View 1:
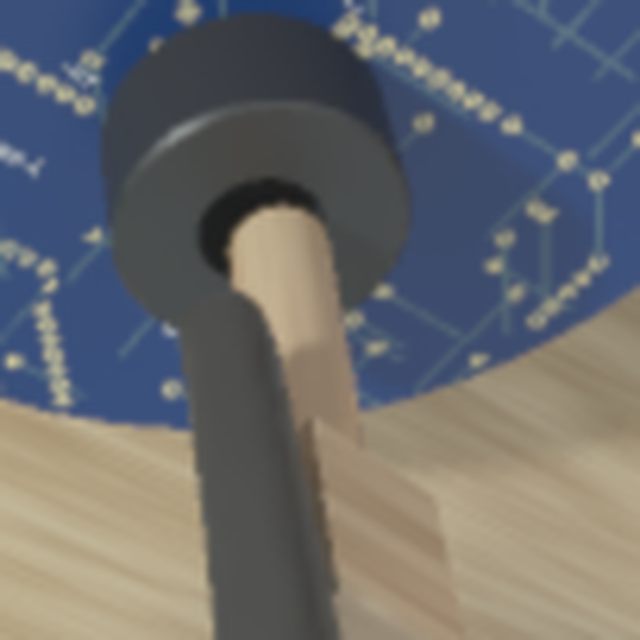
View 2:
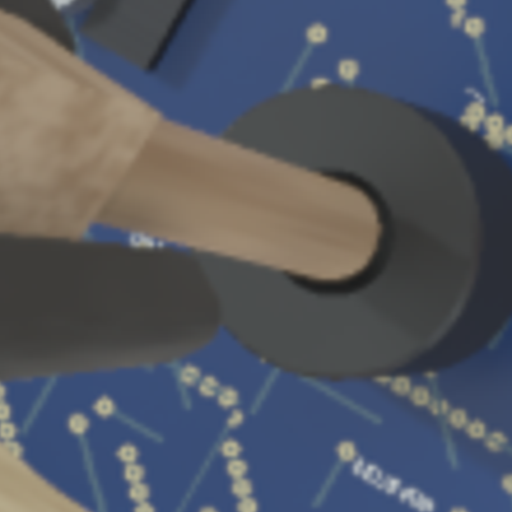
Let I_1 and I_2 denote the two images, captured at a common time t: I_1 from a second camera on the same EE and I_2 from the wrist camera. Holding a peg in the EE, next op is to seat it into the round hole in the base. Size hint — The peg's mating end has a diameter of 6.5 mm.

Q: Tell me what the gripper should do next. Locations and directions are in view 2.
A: Tilt the peg's tail end 6° toward the bottom of the picture and 5° toward the viewer, pivoting on its tip. Move the peg 0.9 mm away from the viewer. Then guide it straight in.
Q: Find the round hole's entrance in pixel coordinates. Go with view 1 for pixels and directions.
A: (261, 231)
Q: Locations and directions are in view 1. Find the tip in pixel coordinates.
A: (279, 250)
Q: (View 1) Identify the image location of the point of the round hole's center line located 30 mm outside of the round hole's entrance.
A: (327, 554)
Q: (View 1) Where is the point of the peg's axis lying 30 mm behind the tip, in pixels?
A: (322, 537)
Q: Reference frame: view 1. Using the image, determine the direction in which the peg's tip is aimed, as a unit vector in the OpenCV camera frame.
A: [0.02, -0.62, 0.78]
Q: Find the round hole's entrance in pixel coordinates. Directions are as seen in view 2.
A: (331, 232)
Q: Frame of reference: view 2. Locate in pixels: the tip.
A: (331, 231)
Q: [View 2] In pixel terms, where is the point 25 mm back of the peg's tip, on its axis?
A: (74, 153)
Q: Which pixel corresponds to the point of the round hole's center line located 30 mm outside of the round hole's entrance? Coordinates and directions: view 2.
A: (50, 199)
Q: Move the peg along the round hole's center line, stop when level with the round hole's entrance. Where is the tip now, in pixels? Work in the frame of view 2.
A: (345, 232)
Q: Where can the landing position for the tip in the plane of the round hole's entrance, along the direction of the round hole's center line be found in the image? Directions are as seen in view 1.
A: (275, 232)
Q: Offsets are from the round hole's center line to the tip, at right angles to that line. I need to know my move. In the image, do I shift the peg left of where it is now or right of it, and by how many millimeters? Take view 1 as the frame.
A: Left of it, 0.9 mm
